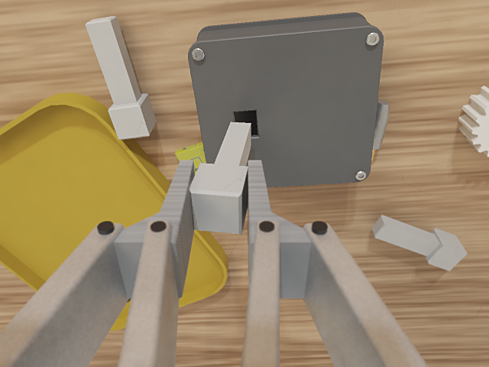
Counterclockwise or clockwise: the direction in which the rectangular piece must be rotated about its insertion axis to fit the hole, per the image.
counterclockwise

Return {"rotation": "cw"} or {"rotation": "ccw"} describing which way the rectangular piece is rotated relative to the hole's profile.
{"rotation": "cw"}

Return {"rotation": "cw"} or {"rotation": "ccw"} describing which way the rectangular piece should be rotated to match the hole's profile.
{"rotation": "ccw"}

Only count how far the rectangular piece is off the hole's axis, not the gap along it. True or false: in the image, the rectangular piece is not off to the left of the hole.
False

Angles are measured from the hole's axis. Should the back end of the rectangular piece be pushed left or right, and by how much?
Right, 6°
